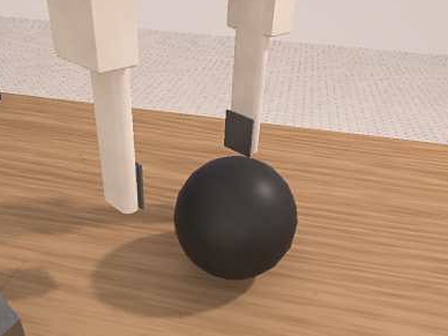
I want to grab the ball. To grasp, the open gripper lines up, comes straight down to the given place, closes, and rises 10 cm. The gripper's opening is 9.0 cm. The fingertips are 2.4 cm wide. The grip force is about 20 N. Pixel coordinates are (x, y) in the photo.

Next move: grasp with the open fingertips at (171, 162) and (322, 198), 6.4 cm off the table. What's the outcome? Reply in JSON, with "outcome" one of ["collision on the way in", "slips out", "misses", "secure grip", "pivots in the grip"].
{"outcome": "slips out"}
